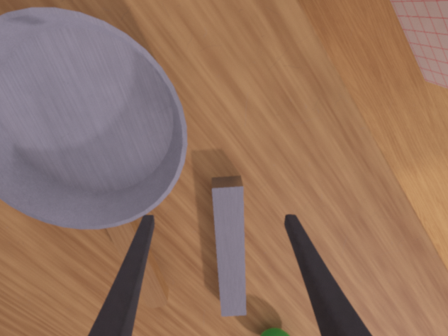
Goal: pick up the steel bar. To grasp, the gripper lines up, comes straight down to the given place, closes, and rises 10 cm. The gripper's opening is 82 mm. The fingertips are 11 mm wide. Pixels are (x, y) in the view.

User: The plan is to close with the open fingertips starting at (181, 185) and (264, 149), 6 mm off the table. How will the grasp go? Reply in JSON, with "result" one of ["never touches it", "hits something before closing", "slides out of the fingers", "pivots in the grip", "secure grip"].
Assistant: {"result": "never touches it"}
